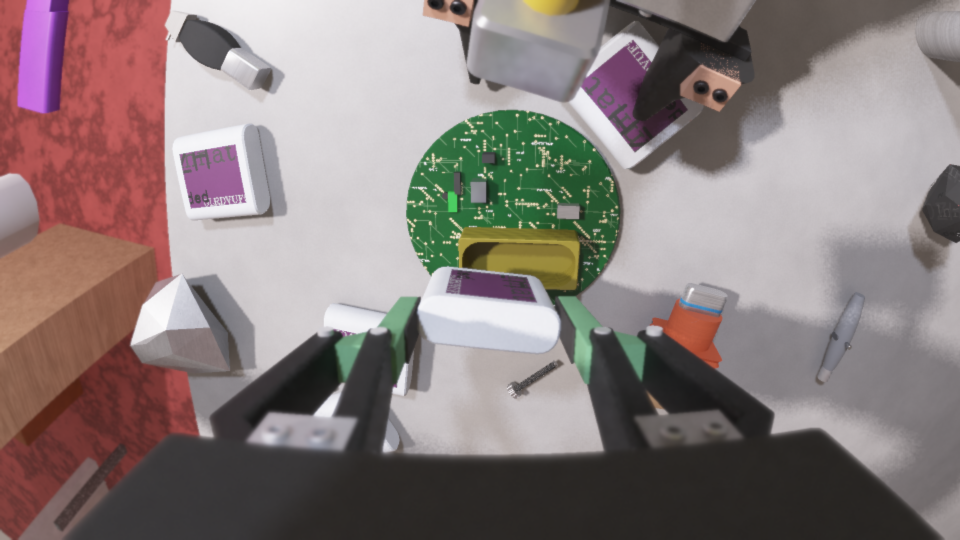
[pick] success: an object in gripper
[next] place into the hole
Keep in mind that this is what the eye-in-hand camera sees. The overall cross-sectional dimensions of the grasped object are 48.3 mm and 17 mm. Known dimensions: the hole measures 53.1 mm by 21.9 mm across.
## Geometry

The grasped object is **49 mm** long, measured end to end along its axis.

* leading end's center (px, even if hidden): (486, 290)
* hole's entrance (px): (518, 264)
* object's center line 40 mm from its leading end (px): (488, 318)
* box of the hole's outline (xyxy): [461, 241, 575, 287]
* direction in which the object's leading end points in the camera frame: [0.00, -0.21, 0.98]
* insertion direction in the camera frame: [0.10, -0.40, 0.91]
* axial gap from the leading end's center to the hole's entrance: 23.7 mm
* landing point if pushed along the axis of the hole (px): (491, 267)
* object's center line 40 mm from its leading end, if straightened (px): (476, 339)
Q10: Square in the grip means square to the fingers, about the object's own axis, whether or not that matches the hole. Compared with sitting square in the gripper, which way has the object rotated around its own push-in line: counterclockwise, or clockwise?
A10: It has rotated clockwise, by 6 degrees.
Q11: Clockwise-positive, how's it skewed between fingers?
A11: +6°
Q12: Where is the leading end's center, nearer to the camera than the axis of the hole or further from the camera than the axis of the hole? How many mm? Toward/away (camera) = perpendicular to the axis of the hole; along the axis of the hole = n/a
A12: further, 3.6 mm
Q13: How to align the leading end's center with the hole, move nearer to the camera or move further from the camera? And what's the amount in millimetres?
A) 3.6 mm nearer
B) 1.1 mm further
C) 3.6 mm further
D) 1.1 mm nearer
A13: A
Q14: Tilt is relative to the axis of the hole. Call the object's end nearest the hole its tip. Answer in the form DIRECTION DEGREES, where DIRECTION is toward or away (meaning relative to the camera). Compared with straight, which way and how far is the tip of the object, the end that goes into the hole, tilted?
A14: away 12
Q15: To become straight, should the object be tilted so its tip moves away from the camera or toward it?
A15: It should be tilted so its tip moves toward the camera.
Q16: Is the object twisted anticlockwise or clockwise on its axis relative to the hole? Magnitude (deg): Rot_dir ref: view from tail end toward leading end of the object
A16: clockwise, 6°
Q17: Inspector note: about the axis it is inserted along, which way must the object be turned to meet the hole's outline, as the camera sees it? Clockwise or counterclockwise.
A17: counterclockwise
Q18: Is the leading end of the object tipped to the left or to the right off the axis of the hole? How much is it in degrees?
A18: left, 4°
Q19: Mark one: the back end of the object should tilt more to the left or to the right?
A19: left
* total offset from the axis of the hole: 12.8 mm
